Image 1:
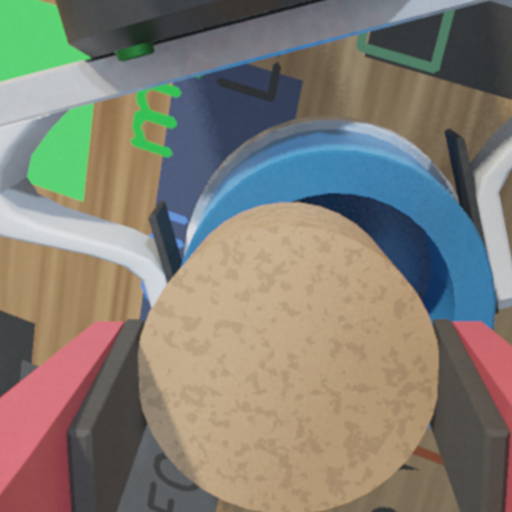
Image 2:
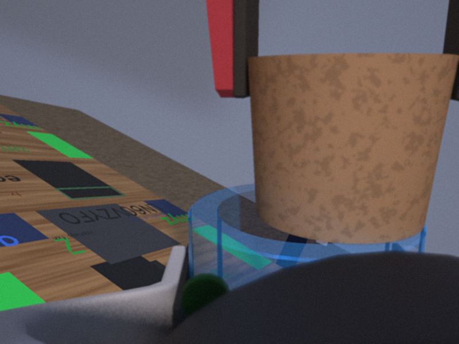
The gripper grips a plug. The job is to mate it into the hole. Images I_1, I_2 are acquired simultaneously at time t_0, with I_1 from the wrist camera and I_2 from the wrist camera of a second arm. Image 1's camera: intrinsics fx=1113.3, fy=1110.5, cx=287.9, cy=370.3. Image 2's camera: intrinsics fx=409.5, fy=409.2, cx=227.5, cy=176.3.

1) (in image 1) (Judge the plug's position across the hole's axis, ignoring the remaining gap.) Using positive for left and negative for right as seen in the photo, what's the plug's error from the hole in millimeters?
+7 mm
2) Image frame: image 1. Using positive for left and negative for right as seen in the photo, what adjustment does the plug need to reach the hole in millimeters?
-7 mm
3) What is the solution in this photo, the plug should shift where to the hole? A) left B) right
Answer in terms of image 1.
B
